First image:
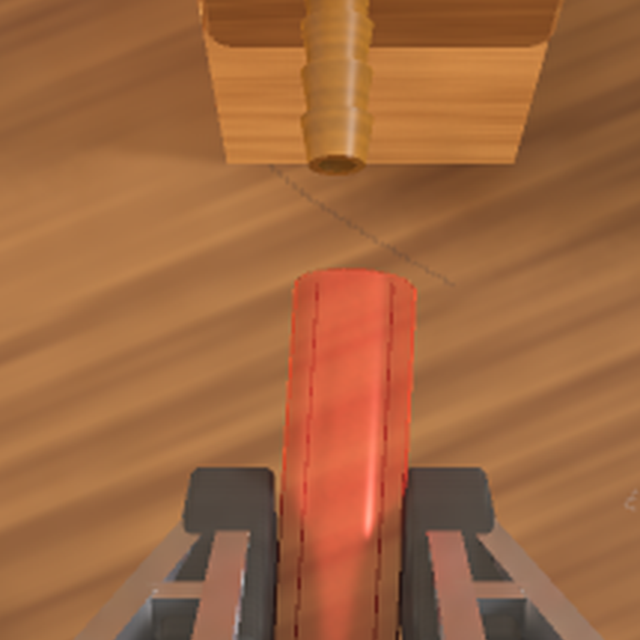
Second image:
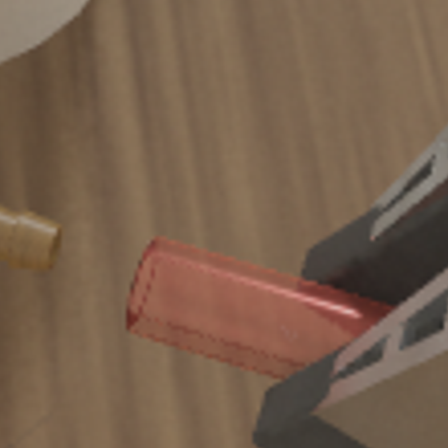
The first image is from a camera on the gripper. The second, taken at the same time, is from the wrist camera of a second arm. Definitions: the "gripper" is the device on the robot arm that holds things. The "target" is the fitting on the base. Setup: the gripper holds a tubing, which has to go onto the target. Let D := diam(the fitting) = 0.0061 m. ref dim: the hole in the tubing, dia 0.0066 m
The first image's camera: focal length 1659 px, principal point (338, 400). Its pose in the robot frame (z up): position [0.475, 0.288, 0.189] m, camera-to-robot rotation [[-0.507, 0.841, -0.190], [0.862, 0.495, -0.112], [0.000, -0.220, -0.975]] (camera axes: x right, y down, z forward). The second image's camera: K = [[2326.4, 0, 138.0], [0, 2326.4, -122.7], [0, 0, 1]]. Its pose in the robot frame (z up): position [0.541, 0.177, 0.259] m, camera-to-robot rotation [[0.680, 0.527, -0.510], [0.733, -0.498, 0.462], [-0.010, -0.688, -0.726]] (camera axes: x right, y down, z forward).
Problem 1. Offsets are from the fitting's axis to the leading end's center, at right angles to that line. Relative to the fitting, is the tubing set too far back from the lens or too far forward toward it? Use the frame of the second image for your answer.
Too far back from the lens, 5.2 mm.
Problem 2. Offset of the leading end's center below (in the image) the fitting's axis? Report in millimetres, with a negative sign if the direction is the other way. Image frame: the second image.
+1.4
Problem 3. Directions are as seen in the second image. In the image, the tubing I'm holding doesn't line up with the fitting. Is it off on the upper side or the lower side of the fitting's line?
lower
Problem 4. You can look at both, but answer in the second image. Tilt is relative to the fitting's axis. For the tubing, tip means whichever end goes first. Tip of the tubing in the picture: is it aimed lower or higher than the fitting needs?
higher
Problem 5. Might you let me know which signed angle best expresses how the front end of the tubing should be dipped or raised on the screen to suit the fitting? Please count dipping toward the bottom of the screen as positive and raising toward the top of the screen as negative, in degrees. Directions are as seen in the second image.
+3°
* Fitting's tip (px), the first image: (336, 165)
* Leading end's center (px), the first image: (355, 284)
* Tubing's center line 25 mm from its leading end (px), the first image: (338, 579)
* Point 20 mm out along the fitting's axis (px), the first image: (336, 400)
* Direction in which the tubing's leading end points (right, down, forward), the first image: [0.06, -0.97, 0.22]
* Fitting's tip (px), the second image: (55, 248)
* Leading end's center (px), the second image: (142, 284)
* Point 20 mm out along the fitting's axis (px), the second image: (243, 294)
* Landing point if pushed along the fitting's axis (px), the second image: (61, 264)
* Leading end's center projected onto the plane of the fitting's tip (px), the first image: (355, 186)
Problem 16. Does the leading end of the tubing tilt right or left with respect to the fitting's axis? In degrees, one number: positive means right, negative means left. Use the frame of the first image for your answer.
+3
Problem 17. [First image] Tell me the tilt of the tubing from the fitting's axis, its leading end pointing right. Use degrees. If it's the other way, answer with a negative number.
+3
